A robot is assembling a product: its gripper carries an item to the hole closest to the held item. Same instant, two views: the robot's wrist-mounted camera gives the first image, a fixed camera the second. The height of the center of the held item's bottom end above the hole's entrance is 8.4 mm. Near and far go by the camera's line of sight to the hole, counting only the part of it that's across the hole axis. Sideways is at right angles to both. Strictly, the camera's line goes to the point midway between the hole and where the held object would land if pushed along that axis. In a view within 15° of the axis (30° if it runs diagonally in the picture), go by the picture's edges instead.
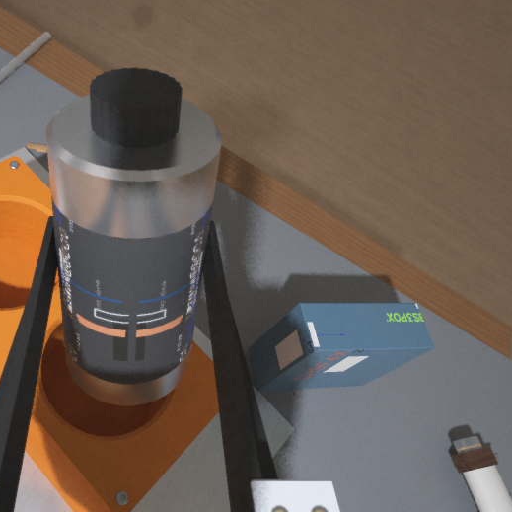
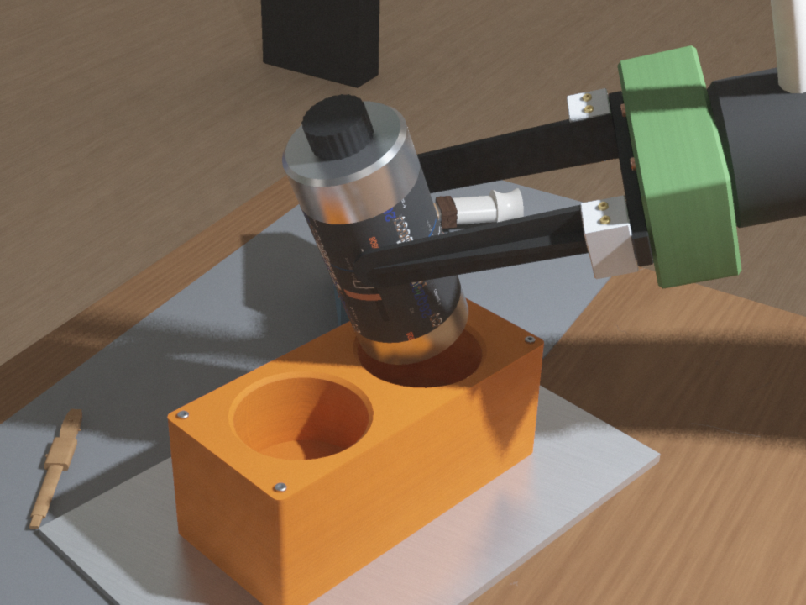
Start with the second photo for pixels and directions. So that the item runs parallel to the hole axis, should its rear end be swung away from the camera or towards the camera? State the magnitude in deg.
away, 12.4°
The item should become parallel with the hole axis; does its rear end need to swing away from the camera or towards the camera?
away
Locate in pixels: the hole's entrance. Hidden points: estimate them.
(419, 347)
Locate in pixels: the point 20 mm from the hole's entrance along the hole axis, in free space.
(421, 310)
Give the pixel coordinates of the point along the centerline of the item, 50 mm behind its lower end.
(382, 243)
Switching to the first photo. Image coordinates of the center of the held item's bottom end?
(128, 352)
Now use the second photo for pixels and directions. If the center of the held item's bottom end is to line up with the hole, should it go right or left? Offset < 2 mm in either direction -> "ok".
right
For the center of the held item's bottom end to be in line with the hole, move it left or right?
right
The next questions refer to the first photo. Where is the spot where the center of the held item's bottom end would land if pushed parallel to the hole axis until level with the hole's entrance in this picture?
(123, 359)
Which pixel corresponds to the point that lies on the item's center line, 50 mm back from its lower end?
(130, 266)
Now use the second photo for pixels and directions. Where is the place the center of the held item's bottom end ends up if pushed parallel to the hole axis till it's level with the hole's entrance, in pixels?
(413, 339)
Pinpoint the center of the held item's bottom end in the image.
(413, 324)
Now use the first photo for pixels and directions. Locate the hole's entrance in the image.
(108, 365)
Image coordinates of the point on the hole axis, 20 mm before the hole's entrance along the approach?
(118, 348)
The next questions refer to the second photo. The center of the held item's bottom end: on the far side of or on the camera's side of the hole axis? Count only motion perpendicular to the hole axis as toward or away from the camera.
far side
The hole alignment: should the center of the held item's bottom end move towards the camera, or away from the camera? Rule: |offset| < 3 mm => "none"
towards
